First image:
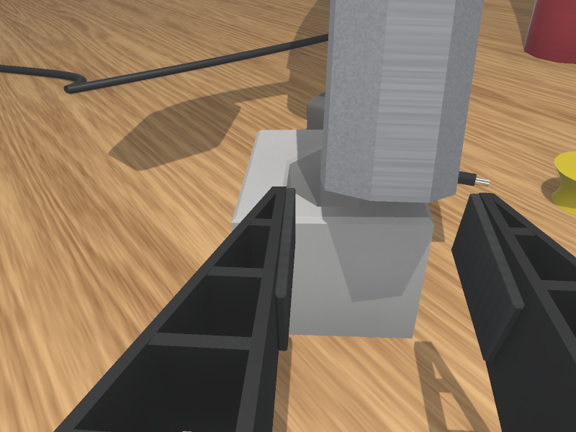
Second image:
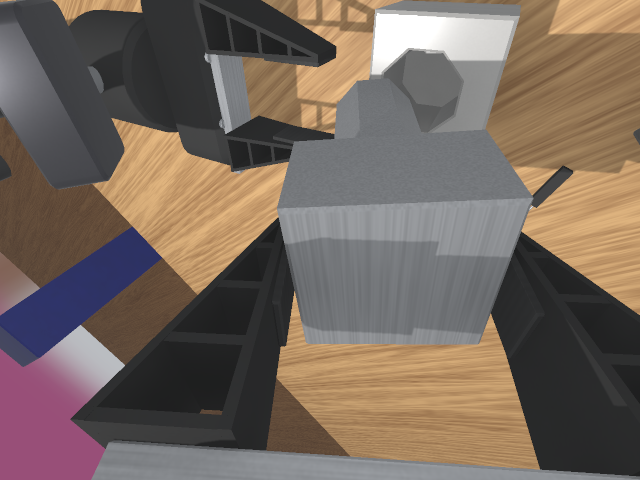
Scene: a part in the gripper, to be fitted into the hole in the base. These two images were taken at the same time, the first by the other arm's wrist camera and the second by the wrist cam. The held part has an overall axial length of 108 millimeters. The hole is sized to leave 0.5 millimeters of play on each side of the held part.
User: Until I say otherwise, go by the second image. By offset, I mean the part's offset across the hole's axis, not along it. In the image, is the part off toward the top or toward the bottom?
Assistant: Bottom
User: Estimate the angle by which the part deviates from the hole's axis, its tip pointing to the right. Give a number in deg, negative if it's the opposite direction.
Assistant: -21
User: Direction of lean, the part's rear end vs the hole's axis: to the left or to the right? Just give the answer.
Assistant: right
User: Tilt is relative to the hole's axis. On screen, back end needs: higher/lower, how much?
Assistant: Higher, 3°
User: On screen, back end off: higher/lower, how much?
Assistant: Lower, 3°
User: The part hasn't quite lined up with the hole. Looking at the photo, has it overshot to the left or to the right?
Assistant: It has overshot to the left.
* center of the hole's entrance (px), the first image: (342, 172)
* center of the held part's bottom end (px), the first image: (384, 186)
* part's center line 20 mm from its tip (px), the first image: (391, 109)
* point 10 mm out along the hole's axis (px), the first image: (343, 144)
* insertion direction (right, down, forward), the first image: [0.05, 0.80, 0.60]
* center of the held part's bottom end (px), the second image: (372, 116)
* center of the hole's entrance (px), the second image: (418, 94)
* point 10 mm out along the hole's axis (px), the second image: (413, 100)
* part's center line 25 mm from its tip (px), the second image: (375, 139)
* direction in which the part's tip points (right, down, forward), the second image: [0.06, -0.66, 0.74]
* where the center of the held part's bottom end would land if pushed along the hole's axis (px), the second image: (376, 111)
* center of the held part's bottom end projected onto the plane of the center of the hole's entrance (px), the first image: (382, 207)
